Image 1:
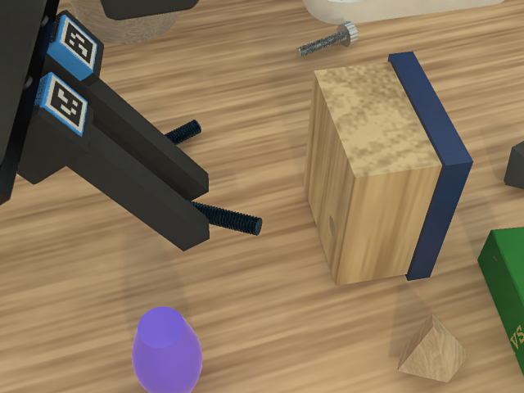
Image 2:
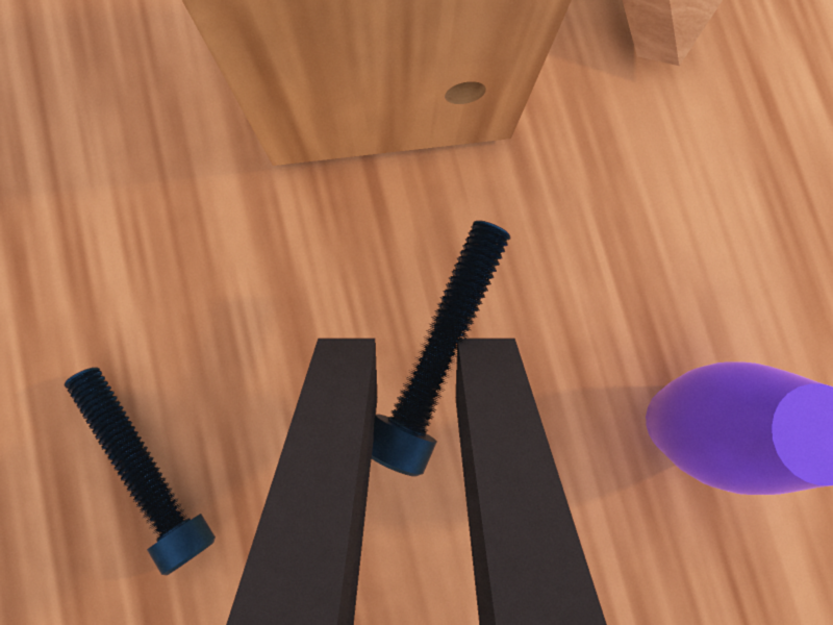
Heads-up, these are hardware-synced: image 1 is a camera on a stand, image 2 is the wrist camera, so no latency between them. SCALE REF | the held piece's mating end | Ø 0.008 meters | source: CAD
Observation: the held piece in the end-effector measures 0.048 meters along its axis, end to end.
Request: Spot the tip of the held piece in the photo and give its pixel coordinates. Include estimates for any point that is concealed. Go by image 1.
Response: (259, 226)

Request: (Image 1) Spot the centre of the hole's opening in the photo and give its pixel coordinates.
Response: (332, 226)

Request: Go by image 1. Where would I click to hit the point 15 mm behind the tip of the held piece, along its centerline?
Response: (225, 218)

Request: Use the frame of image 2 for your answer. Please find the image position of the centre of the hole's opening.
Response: (465, 93)

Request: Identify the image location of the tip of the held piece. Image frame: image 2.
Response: (492, 228)

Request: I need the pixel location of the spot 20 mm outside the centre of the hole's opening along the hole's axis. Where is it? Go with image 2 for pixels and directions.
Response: (479, 183)

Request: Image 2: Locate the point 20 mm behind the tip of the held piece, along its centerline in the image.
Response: (450, 325)

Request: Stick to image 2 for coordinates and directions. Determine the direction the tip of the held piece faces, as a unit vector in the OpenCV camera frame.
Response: [0.40, -0.91, 0.07]

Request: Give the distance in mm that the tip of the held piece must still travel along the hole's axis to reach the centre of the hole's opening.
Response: 31.6 mm

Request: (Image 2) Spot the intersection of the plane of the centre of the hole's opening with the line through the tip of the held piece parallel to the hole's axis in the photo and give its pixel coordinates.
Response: (467, 75)

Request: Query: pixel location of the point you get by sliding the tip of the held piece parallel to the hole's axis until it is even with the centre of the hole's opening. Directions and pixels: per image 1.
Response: (333, 215)

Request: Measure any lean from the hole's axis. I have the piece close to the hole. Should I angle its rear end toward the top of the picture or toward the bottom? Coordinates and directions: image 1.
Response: Bottom

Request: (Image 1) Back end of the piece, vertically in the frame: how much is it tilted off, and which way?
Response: 22°, up

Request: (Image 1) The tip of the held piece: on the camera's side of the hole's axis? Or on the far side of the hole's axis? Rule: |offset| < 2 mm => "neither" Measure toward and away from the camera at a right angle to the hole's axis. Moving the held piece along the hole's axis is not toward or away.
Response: Camera's side

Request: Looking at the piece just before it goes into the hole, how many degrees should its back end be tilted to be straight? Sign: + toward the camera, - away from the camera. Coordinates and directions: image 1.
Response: +23°

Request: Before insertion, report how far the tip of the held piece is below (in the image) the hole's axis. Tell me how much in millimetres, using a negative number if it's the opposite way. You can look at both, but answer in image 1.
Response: -4.2
